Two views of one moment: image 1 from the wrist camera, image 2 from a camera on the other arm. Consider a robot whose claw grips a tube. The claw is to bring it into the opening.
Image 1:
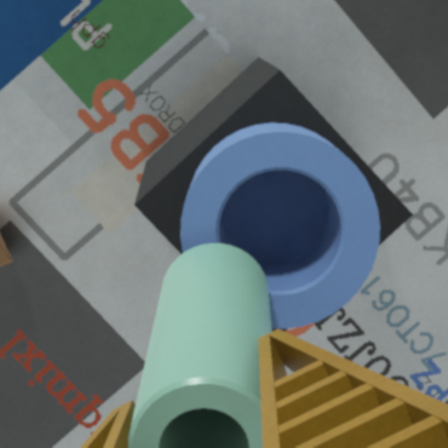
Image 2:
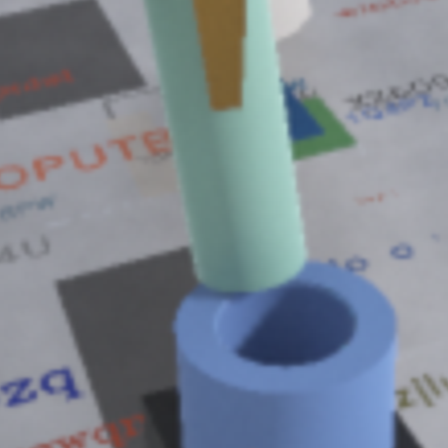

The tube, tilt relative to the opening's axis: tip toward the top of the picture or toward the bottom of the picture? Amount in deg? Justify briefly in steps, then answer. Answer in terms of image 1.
Tip at x=215, y=294
50 mm back along its center line: x=205, y=435
If it were straight, that would be at x=208, y=387
The difference has a component of 49.4 px toward the bottom of the picture
At about 7.37 px/mm, that's 49.4 / 7.37 = 6.7 mm
Its back end leans asin(6.7 / 50) = 8° that way, so its tip points toward the top of the picture
So: 8 degrees up

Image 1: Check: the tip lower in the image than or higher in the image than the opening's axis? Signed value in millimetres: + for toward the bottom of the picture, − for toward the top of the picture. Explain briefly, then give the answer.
Tip at x=215, y=294, opening at x=280, y=231
Gap along the axis ≈ 1.5 mm
Pushed straight in, it lands at x=215, y=292
Its miss has a component of 60.3 px toward the bottom of the picture
Scale that way ≈ 5.33 px/mm
Offset = 60.3 / 5.33 = 11.3 mm
So: 11.3

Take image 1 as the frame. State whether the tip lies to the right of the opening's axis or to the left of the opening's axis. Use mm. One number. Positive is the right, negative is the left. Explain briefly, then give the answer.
Tip at x=215, y=294, opening at x=280, y=231
Gap along the axis ≈ 1.5 mm
Pushed straight in, it lands at x=215, y=292
Its miss has a component of 65.2 px to the left
Scale that way ≈ 5.42 px/mm
Offset = 65.2 / 5.42 = 12.0 mm
So: -12.0
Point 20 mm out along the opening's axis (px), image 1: x=286, y=253
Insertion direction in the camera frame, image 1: [-0.03, -0.10, 0.99]
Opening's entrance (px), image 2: x=286, y=321
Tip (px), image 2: x=250, y=262
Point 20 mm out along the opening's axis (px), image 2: x=284, y=219
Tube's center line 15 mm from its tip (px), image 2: x=238, y=187
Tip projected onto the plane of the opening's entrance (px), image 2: x=251, y=269

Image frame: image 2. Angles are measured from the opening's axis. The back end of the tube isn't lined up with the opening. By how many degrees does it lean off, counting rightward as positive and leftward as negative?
-7°

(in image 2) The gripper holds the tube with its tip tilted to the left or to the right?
The tip is tilted to the right.
